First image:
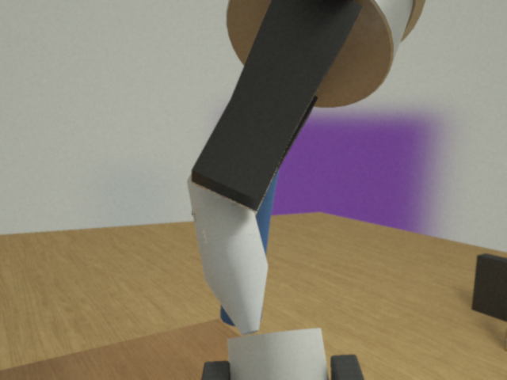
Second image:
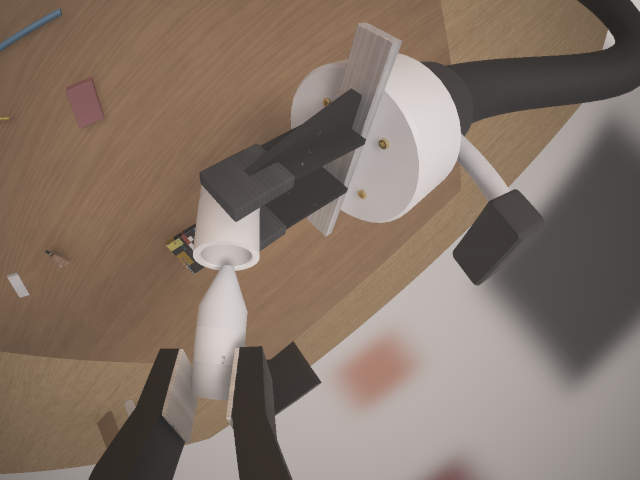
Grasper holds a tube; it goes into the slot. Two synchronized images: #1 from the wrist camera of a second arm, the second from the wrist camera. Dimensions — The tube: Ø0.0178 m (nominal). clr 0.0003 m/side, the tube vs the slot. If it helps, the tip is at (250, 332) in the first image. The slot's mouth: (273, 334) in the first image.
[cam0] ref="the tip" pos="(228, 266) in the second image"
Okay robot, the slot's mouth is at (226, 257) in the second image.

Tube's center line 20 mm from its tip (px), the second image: (221, 320)
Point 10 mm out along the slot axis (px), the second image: (225, 283)
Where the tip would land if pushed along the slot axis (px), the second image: (228, 264)
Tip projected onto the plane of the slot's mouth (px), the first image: (250, 336)

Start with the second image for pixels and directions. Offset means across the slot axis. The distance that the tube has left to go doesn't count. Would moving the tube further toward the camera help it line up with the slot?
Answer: Yes

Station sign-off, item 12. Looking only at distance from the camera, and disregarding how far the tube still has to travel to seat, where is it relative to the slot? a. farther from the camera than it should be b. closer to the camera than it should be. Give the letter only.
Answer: a

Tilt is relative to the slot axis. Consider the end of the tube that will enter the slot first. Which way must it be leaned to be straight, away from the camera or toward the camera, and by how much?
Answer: Away from the camera, 8°

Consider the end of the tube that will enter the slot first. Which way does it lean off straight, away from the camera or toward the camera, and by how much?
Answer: Toward the camera, 8°

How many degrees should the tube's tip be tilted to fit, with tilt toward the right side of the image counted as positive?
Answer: -5°

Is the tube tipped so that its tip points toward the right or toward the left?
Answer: Its tip points toward the right.
